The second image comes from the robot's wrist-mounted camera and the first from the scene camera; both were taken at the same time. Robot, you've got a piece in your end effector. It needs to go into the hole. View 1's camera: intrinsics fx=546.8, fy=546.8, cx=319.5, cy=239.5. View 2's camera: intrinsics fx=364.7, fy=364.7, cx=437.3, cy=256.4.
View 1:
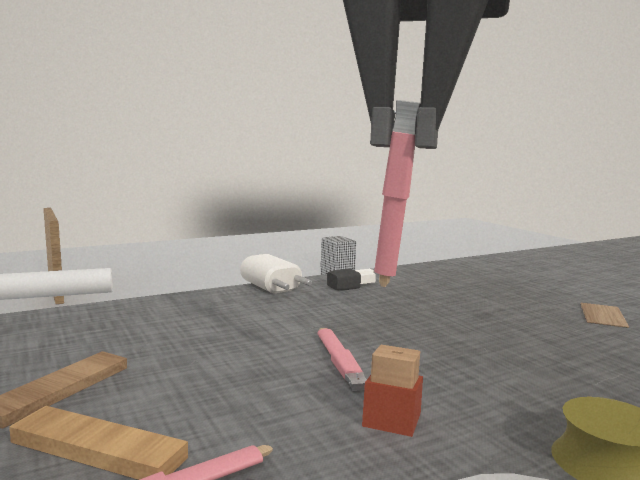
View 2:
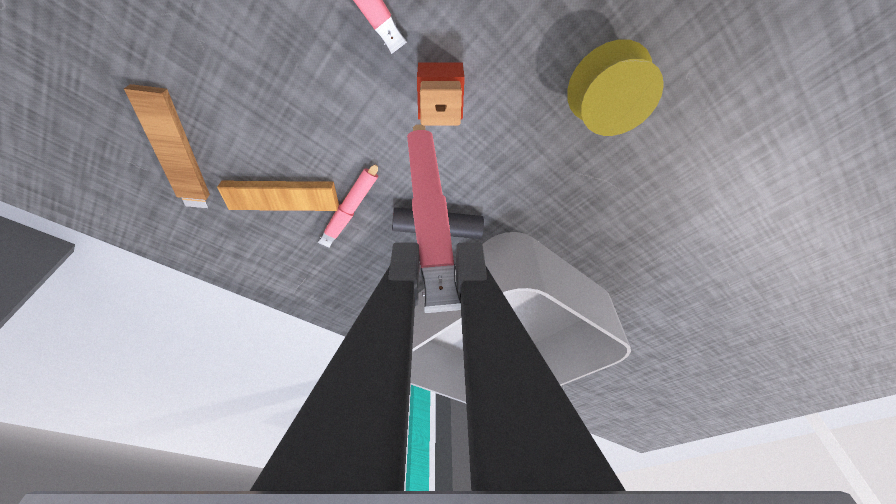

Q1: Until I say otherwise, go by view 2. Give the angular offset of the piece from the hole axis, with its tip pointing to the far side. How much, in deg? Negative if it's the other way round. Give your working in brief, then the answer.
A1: If it were straight, the piece would be seen about 22° from end-on
It's seen about 34° from end-on
Its tail end leans 34 - 22 = 12° to the far side, so its tip points to the near side
Answer: -12

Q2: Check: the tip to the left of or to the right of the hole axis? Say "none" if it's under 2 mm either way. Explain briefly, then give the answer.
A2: Tip at [418, 125], hole at [440, 108]
Gap along the axis ≈ 26.0 mm
Pushed straight in, it lands at [421, 101]
Its miss has a component of 19.9 px left
Scale that way ≈ 2.39 px/mm
Offset = 19.9 / 2.39 = 8.3 mm
Answer: left

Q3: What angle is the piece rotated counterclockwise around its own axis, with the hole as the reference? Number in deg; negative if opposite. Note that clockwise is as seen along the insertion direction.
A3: 0

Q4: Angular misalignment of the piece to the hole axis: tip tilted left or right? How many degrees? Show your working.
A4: Tip at [418, 125]
50 mm back along its center line: [432, 230]
If it were straight, that would be at [411, 201]
The difference has a component of 22.5 px right
At about 3.68 px/mm, that's 22.5 / 3.68 = 6.1 mm
Its tail end leans asin(6.1 / 50) = 7° that way, so its tip points left
Answer: 7° left

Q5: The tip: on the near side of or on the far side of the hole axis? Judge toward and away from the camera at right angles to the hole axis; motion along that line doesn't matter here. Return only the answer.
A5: near side

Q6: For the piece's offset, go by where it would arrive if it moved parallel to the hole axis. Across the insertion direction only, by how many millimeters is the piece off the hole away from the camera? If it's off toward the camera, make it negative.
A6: -2.4 mm
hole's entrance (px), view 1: [396, 352]
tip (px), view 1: [383, 286]
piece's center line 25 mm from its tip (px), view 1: [390, 229]
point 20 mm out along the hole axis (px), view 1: [400, 304]
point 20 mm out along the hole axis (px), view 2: [441, 126]
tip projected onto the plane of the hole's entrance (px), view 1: [378, 347]
